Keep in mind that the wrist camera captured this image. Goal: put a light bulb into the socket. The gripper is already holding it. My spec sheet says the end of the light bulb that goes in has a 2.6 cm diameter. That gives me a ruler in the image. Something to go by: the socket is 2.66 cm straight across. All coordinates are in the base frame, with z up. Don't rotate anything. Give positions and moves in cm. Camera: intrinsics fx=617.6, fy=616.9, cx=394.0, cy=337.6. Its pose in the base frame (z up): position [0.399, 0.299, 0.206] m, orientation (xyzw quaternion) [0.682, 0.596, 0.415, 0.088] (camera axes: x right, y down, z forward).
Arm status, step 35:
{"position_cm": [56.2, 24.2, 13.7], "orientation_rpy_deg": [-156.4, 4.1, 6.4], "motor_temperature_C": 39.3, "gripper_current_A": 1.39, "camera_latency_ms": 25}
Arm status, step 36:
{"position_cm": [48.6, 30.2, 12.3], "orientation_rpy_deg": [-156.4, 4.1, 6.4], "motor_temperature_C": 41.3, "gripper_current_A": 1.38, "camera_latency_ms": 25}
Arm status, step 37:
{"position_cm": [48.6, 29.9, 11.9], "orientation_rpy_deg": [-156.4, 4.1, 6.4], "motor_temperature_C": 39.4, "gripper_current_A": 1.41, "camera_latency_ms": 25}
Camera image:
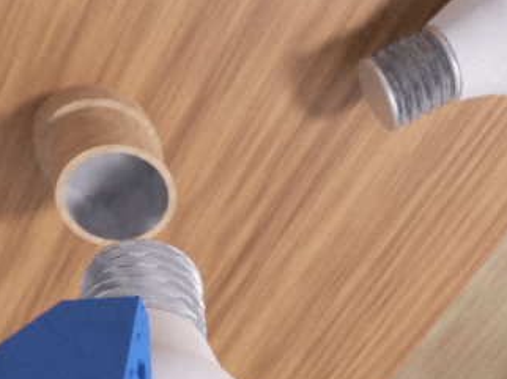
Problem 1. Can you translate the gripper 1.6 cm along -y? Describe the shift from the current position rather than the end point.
[0.0, -1.6, 0.0]
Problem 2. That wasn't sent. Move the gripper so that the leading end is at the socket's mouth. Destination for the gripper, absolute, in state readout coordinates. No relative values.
[48.6, 30.0, 7.8]
